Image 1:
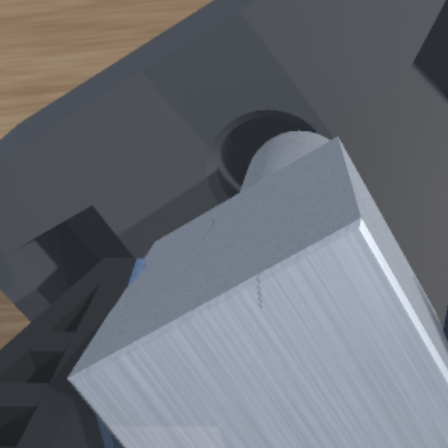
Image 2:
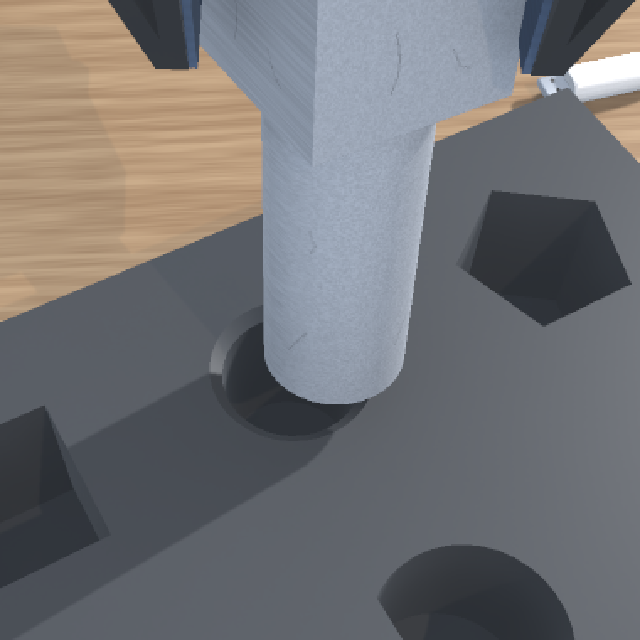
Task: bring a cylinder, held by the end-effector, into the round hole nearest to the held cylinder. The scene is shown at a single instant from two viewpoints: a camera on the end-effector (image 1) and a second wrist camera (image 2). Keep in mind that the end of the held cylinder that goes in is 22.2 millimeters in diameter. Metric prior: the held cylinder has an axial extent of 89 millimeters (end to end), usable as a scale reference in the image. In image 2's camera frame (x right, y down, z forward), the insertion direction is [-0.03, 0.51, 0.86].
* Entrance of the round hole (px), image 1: (269, 172)
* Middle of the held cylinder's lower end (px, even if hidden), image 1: (299, 182)
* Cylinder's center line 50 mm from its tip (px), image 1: (297, 268)
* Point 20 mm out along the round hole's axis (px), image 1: (266, 211)
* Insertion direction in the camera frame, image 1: [-0.01, -0.51, 0.86]
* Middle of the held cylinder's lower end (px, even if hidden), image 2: (333, 358)
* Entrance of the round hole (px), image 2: (292, 368)
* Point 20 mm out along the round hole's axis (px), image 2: (295, 296)
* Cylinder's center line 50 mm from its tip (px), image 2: (350, 91)
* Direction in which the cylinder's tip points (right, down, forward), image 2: [-0.02, 0.64, 0.77]
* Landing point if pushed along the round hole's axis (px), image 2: (332, 372)
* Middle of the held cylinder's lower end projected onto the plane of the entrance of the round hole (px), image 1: (299, 174)
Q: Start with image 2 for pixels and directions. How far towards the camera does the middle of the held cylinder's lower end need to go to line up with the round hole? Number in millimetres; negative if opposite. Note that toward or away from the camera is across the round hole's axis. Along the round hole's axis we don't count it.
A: 0
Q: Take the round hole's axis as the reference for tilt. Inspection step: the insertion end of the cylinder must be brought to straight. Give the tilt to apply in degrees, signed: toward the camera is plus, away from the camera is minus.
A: -8.8°
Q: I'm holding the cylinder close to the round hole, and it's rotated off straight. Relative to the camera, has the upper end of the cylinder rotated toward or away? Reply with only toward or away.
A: away
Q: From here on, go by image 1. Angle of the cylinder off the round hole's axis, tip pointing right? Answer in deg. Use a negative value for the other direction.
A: 1.1
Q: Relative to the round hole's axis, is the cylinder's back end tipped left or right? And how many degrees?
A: Left, 1.1°
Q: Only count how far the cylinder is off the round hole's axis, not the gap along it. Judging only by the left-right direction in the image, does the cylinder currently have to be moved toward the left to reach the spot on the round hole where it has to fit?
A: Yes
